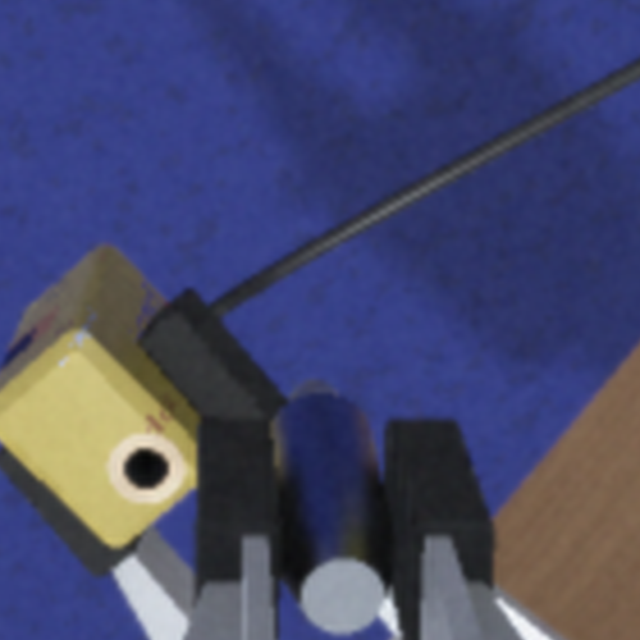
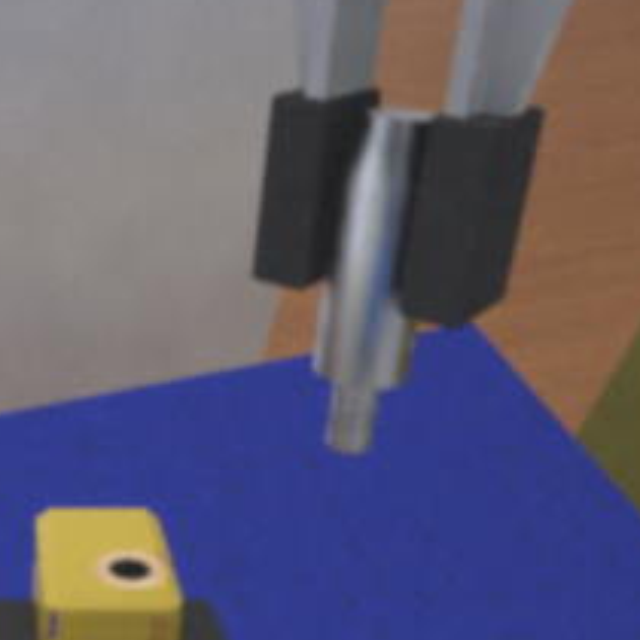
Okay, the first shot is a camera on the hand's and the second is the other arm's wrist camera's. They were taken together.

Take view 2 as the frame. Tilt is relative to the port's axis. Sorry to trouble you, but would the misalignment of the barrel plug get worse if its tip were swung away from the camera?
Yes

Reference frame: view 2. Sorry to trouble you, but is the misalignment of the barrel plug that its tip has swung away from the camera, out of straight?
Yes

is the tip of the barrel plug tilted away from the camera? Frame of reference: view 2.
yes

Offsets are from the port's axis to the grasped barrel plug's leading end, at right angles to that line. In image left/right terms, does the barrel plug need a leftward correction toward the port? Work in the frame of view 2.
Yes

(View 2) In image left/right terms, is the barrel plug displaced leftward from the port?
No
